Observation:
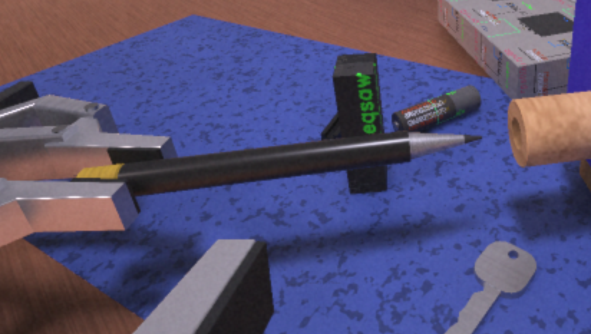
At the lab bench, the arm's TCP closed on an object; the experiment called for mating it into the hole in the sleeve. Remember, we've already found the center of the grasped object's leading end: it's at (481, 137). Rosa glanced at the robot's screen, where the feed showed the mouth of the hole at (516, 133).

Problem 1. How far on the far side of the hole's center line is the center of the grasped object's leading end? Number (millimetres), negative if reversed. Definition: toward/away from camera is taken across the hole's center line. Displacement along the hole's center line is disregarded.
0.3

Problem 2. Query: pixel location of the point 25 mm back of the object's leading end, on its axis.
(412, 145)

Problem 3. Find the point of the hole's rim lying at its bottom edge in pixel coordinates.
(518, 149)

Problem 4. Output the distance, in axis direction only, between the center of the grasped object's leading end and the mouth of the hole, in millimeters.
12.9

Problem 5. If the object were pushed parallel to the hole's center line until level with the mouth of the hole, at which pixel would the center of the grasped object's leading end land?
(516, 133)

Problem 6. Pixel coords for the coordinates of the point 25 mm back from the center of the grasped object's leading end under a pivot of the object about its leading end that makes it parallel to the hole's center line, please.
(412, 145)
